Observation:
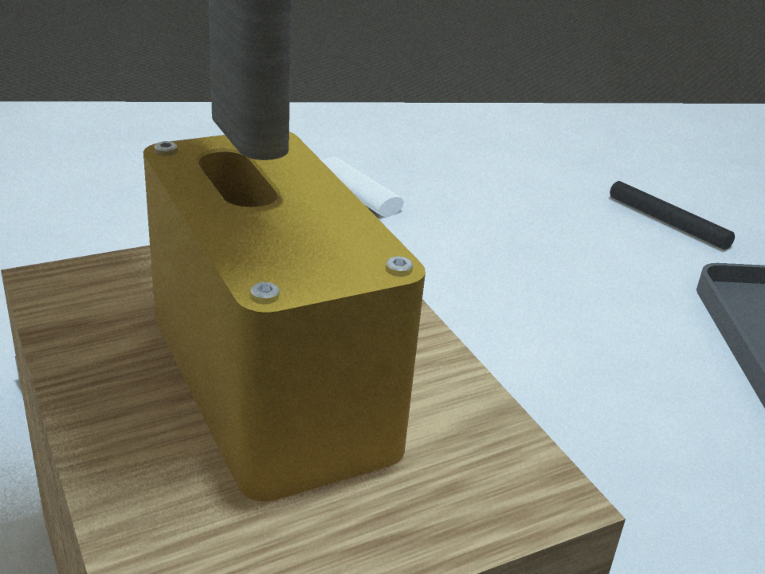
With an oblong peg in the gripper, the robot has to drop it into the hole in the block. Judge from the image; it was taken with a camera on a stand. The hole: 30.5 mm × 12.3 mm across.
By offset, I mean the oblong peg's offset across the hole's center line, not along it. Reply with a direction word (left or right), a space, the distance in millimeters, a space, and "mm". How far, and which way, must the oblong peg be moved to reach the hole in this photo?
left 2.8 mm

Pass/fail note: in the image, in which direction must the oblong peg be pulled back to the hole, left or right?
Left

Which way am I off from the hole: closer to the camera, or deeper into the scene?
Closer to the camera.

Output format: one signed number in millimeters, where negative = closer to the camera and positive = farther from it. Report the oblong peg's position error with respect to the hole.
-2.9

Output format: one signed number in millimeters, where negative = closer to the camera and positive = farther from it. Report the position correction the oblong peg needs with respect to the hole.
2.9
